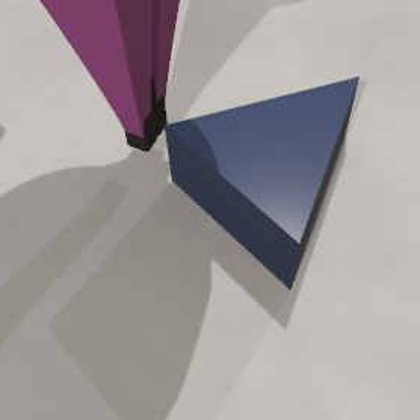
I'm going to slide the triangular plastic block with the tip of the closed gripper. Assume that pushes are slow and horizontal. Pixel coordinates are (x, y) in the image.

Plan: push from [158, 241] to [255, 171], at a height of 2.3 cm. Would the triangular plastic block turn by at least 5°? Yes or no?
No
